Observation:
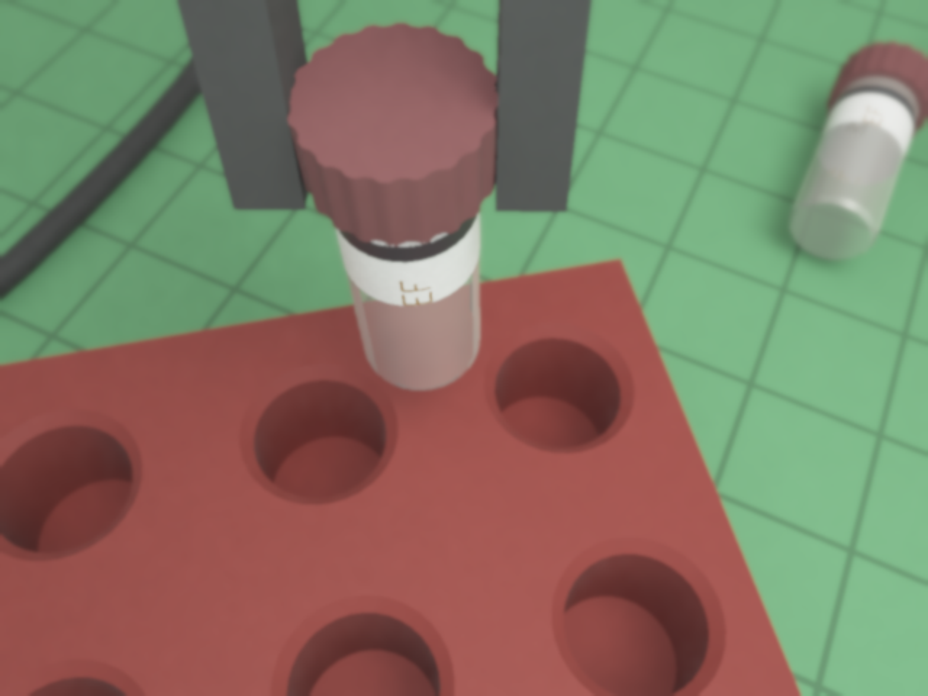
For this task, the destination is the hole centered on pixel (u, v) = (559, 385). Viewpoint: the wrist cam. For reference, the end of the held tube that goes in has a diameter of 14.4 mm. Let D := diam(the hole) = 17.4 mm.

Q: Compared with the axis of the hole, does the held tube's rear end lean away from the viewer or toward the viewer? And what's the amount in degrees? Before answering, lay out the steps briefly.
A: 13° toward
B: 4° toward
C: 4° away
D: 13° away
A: If it were straight, the held tube would be seen about 33° from end-on
It's seen about 29° from end-on
Its rear end leans 33 - 29 = 4° toward the viewer, so its tip points away from the viewer
=> B
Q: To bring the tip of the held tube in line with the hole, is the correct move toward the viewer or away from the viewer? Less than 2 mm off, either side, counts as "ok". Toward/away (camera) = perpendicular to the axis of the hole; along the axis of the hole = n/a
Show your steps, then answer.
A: Tip at (422, 341), hole at (559, 385)
Gap along the axis ≈ 10.9 mm
Pushed straight in, it lands at (422, 385)
Its miss has a component of 16.7 px toward the viewer
Scale that way ≈ 6.38 px/mm
Offset = 16.7 / 6.38 = 2.6 mm
=> Away
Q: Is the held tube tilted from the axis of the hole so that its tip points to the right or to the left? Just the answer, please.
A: Right
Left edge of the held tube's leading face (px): (371, 336)
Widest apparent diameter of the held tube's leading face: 103 px
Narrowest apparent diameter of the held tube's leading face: 90 px
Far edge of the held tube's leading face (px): (429, 297)
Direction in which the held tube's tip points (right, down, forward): [0.01, 0.48, 0.88]
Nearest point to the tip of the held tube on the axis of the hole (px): (569, 341)
